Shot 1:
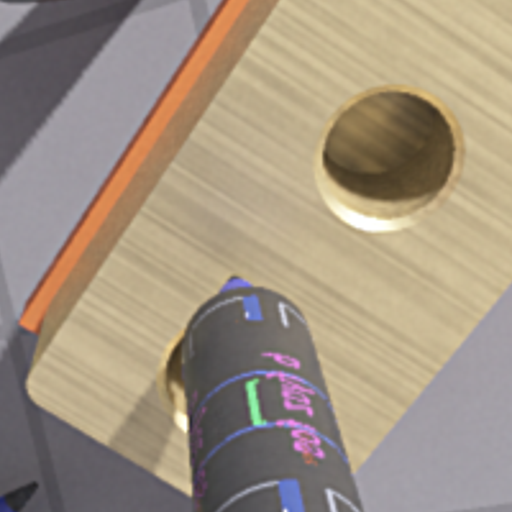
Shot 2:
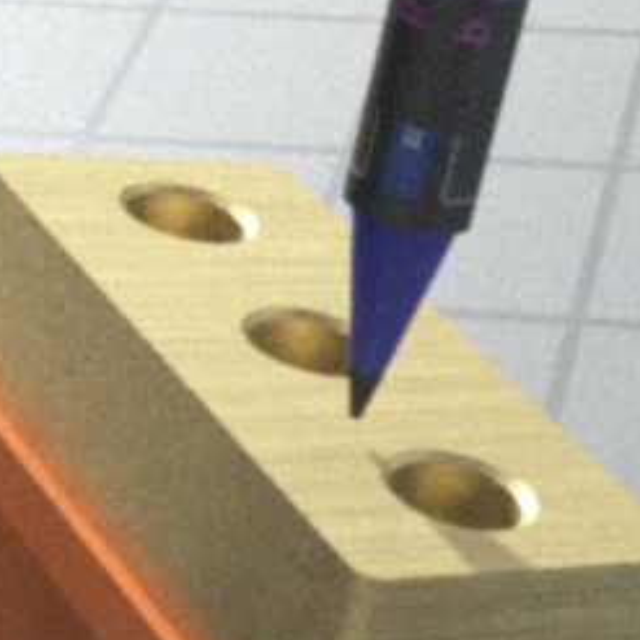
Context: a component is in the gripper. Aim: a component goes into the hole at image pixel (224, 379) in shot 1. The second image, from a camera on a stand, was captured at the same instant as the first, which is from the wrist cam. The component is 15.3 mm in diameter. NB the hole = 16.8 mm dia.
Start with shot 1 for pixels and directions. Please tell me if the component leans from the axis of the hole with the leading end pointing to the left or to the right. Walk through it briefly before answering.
Leading end at (234, 280)
50 mm back along its center line: (260, 423)
If it were straight, that would be at (237, 440)
The difference has a component of 22.8 px to the right
At about 9.56 px/mm, that's 22.8 / 9.56 = 2.4 mm
Its back end leans asin(2.4 / 50) = 3° that way, so its leading end points to the left
Final answer: Left
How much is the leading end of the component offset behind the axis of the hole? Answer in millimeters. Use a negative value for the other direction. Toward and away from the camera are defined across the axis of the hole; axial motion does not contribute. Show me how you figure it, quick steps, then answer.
Shot 1: leading end at (234, 280), hole at (224, 379)
Shot 2: leading end at (355, 416), hole at (458, 489)
Let g be the gap along the axis, d the offset away from shot 1's camera, and s the offset to the right in shot 1
s ≈ 1.4 mm
In shot 1 it looks -13.1 mm out along the axis: 0.39 g + 0.92 d - 0.01 s = -13.1
In shot 2 it looks 4.8 mm out along the axis: 0.9 g - 0.12 d + 0.42 s = 4.8
Solving: g = 2.6 mm, d = -15.3 mm
Final answer: -15.3
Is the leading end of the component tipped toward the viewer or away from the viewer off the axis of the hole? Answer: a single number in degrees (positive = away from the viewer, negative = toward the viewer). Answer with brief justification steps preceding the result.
If it were straight, the component would be seen about 20° from end-on
It's seen about 18° from end-on
Its back end leans 20 - 18 = 2° toward the viewer, so its leading end points away from the viewer
Final answer: 2
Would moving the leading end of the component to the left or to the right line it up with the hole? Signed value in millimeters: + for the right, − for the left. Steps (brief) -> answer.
Leading end at (234, 280), hole at (224, 379)
Gap along the axis ≈ 2.5 mm
Pushed straight in, it lands at (234, 274)
Its miss has a component of 10.4 px to the right
Scale that way ≈ 7.36 px/mm
Offset = 10.4 / 7.36 = 1.4 mm
Final answer: -1.4
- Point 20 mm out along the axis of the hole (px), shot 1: (225, 440)
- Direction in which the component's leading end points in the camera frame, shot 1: [0.08, -0.45, 0.89]
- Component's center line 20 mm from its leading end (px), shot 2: (393, 262)
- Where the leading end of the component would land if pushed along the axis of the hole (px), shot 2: (350, 435)
